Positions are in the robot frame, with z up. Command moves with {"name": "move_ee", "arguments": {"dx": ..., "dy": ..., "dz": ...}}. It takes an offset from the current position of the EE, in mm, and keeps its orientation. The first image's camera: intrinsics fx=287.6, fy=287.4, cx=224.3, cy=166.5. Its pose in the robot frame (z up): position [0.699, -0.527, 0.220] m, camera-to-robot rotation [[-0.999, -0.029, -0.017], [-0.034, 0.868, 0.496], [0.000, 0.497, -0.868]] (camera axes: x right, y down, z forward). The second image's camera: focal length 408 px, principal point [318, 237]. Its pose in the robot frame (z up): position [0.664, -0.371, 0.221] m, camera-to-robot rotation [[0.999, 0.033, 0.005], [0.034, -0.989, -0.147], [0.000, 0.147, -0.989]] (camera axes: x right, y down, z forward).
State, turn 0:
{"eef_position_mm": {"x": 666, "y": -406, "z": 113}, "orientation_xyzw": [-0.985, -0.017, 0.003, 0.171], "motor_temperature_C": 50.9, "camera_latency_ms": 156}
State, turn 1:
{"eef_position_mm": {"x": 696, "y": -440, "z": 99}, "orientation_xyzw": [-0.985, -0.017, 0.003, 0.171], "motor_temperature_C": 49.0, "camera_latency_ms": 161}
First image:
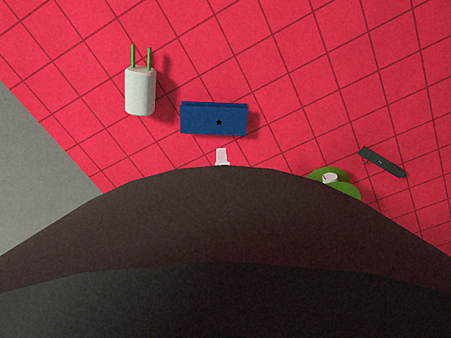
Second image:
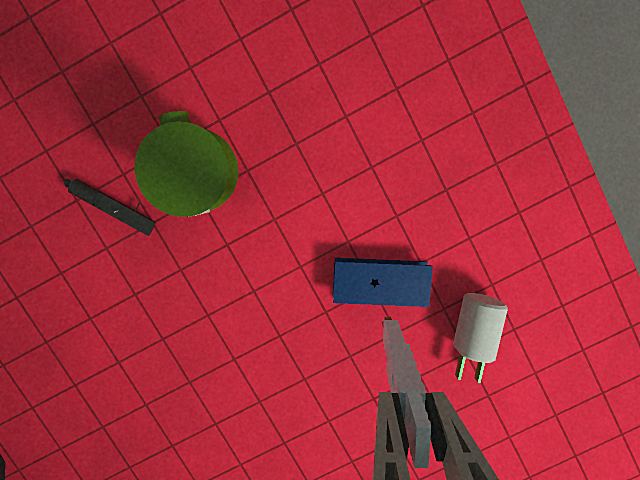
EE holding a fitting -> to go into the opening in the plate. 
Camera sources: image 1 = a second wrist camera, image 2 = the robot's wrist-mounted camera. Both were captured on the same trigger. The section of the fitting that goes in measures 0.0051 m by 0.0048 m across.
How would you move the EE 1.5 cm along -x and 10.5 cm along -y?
{"name": "move_ee", "arguments": {"dx": -15, "dy": -105, "dz": 0}}
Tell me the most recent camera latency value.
161 ms
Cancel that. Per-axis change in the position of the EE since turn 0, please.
{"x": 30, "y": -34, "z": -14}
